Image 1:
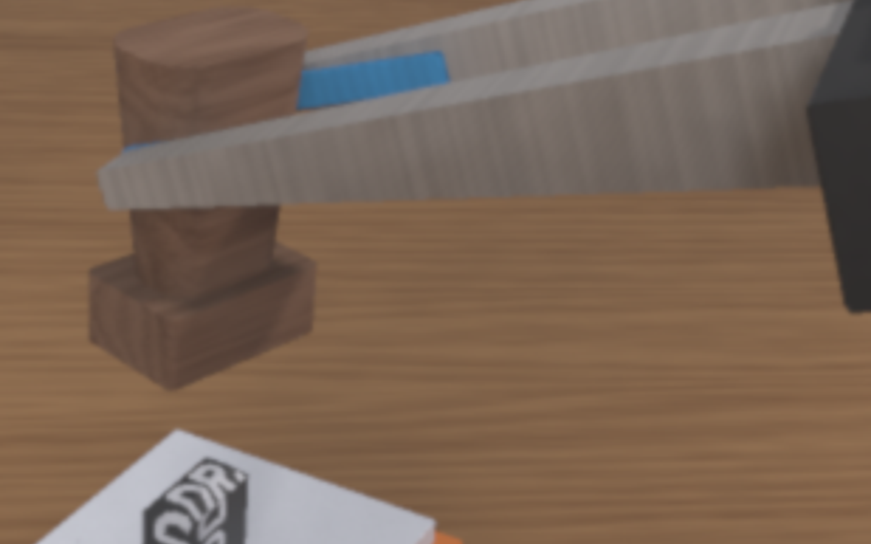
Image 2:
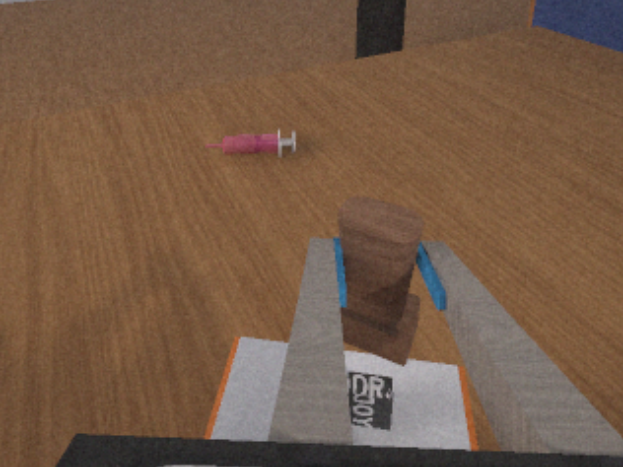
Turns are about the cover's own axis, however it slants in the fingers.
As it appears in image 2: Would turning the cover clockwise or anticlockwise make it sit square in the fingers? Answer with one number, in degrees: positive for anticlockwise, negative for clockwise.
23

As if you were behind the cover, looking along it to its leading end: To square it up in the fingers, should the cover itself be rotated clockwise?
no

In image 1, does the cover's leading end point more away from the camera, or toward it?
away

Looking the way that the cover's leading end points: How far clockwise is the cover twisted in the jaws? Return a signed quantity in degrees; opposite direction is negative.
23

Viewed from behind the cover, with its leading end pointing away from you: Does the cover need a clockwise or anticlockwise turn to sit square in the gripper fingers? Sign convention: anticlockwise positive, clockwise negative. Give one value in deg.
23

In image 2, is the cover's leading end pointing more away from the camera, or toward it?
away
